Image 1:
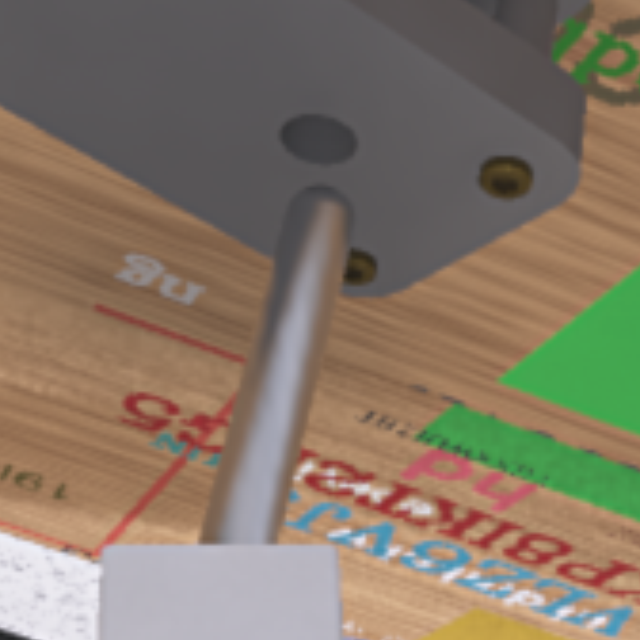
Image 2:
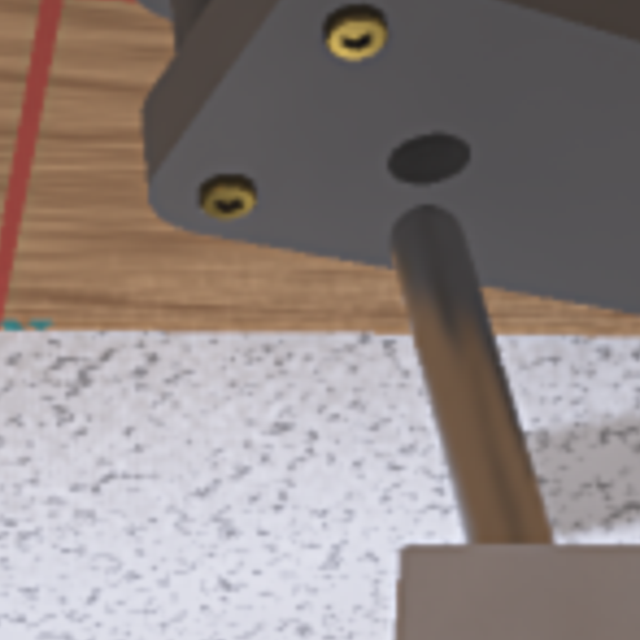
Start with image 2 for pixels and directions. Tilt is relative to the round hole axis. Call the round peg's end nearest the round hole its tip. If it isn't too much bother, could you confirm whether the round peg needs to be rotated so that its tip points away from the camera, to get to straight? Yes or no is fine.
No
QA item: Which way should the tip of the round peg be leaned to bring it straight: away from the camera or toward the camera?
The tip should be leaned 6° toward the camera.
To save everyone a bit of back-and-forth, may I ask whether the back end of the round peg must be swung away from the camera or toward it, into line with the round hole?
Away
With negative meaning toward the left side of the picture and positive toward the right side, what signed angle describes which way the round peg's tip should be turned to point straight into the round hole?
+3°
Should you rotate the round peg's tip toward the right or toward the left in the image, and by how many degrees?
Toward the right, 3°
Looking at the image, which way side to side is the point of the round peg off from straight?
Left
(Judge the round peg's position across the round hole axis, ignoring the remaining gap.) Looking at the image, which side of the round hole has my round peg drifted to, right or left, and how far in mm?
Left, 1.4 mm
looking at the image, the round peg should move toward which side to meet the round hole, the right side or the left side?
the right side
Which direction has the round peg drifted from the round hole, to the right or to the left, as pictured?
It has drifted to the left.
